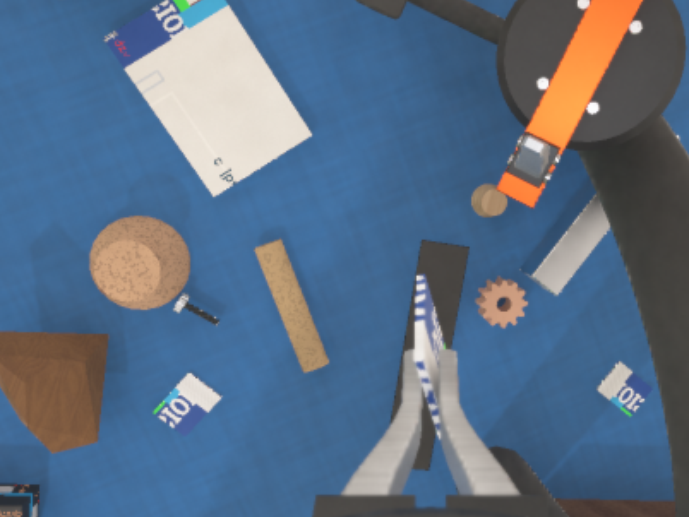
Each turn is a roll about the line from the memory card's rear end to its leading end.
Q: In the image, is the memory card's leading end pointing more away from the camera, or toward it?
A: Away

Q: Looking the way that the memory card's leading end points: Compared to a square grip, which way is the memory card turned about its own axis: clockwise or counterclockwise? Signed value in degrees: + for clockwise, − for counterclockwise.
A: -13

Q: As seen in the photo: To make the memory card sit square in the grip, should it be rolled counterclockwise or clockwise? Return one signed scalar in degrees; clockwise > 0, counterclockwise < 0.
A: 13

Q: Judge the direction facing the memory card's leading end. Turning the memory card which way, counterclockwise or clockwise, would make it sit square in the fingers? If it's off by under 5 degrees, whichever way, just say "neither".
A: Counterclockwise
